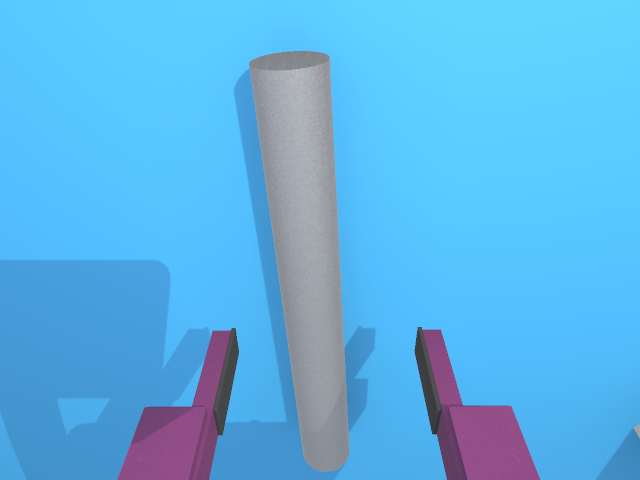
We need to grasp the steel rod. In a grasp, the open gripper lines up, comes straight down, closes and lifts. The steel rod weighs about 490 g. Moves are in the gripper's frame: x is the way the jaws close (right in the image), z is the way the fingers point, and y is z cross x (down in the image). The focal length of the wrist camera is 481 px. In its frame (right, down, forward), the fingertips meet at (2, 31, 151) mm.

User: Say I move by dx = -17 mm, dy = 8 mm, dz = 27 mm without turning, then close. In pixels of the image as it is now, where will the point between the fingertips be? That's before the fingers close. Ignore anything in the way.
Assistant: (280, 302)

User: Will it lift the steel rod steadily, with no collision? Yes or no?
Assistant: Yes

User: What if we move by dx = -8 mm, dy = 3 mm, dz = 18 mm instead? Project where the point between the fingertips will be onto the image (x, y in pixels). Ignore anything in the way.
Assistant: (303, 308)
